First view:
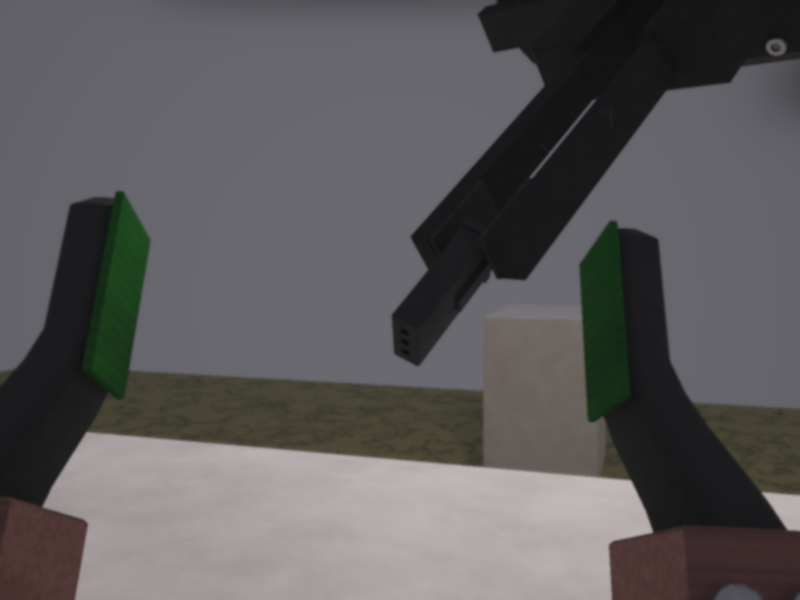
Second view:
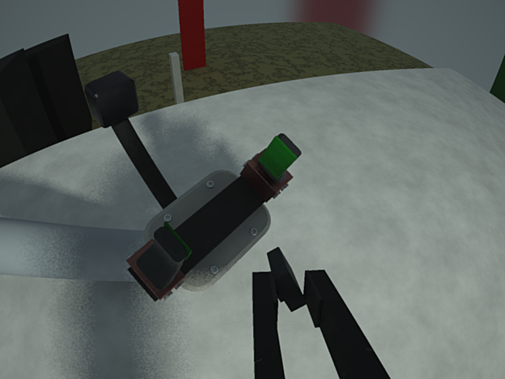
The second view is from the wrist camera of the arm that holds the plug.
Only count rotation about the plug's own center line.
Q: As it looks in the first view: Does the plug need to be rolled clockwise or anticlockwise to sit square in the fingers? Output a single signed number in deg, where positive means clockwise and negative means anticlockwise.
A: -29.6
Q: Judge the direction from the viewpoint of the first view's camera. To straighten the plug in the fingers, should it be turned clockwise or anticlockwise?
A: anticlockwise
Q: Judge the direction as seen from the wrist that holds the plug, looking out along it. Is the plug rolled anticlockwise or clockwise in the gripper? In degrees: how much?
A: anticlockwise, 29.6°
